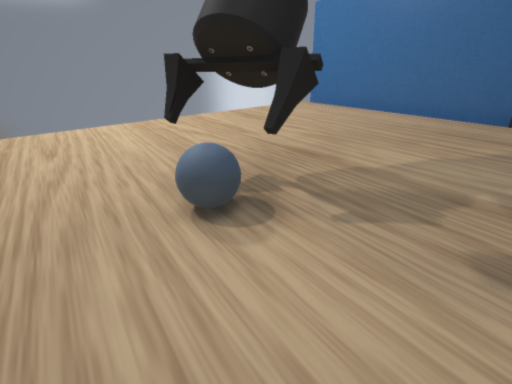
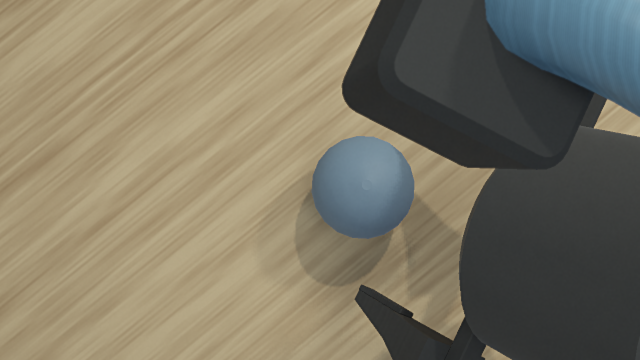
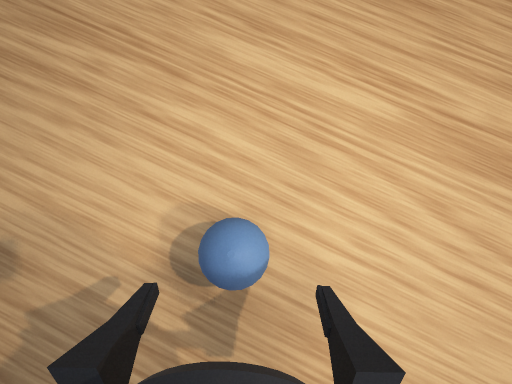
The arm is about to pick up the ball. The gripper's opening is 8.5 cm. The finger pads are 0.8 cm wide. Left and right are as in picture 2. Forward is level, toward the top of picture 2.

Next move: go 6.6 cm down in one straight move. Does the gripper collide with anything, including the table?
Yes.
